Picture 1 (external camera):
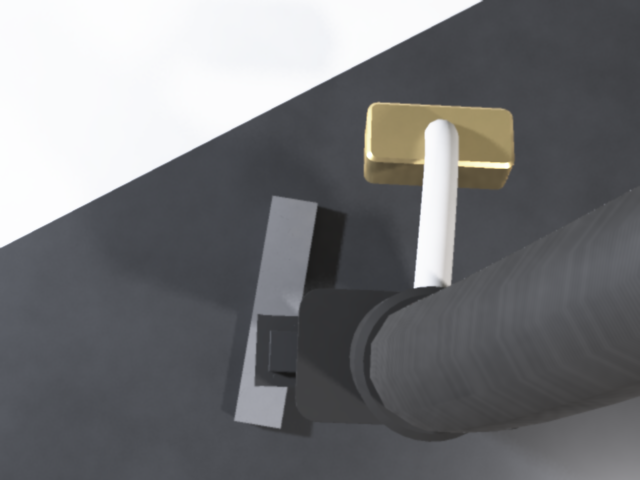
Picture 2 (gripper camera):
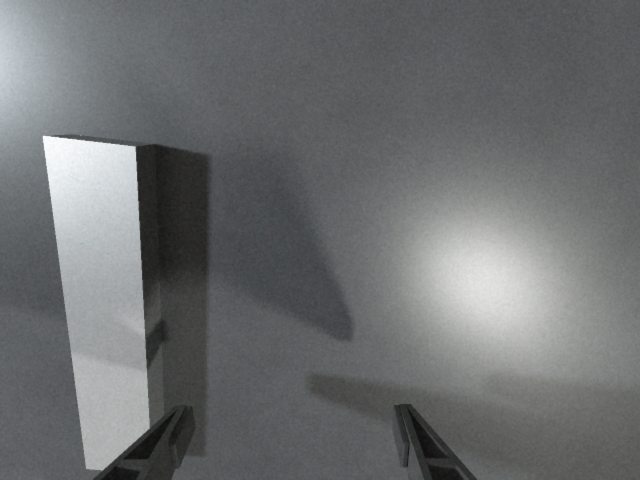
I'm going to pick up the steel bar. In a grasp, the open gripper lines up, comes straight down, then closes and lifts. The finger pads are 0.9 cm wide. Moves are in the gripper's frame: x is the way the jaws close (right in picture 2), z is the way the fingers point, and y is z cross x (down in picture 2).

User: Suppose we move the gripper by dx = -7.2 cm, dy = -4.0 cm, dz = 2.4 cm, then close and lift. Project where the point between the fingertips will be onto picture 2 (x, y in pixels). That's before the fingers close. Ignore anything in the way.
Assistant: (89, 272)

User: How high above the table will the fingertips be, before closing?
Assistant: 0.4 cm

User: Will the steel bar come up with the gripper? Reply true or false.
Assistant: true
